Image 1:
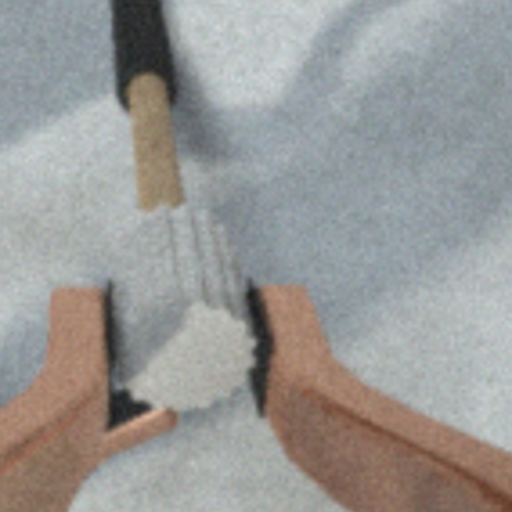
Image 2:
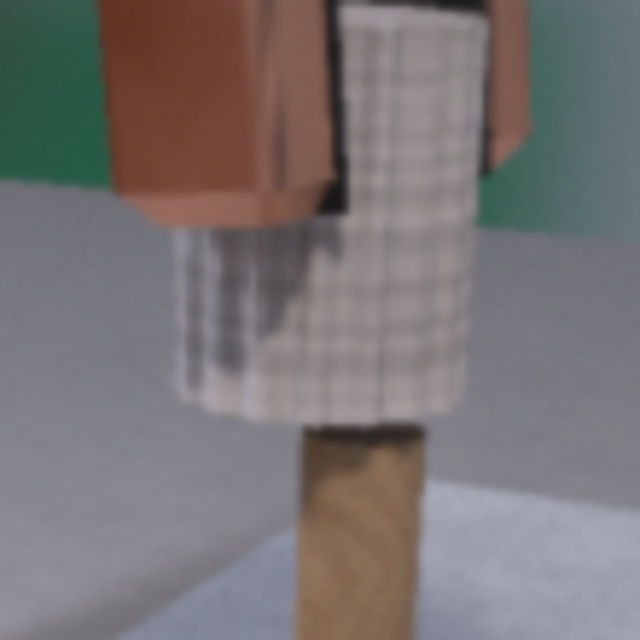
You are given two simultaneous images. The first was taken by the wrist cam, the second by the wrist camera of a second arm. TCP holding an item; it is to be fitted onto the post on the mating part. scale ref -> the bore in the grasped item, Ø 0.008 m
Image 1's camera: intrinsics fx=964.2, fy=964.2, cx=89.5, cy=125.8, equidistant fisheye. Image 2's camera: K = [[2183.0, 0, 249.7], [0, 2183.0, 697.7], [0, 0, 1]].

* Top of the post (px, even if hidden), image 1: (169, 269)
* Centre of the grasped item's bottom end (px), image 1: (171, 258)
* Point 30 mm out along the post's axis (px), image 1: (186, 411)
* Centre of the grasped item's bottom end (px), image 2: (318, 389)
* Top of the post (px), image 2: (364, 430)
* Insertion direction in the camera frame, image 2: [-0.03, 0.93, 0.37]
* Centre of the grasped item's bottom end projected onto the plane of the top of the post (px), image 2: (316, 421)
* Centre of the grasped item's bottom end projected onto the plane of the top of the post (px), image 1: (170, 250)
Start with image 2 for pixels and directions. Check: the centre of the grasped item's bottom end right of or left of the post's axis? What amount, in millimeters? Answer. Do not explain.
2.9 mm left
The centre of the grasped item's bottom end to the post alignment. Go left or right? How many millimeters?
2.9 mm right
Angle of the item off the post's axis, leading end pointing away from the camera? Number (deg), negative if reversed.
0
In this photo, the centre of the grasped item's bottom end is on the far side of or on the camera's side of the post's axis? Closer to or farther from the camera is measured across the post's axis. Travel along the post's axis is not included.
Far side
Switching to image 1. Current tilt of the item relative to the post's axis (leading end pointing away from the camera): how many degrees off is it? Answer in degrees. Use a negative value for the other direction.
0
